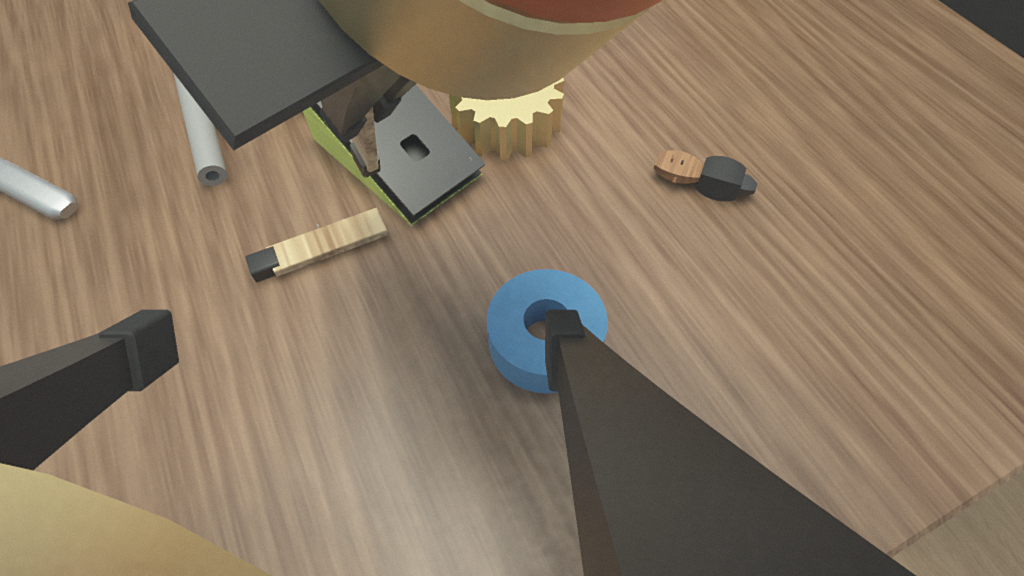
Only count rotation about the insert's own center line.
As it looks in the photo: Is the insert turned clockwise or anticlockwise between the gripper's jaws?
Clockwise

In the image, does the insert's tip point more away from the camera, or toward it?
Away

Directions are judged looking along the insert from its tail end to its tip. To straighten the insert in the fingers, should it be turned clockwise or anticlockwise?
Anticlockwise

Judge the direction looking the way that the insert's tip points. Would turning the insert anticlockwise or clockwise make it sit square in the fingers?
Anticlockwise

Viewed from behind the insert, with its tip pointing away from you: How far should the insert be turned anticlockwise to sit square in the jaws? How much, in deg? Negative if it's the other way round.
+12
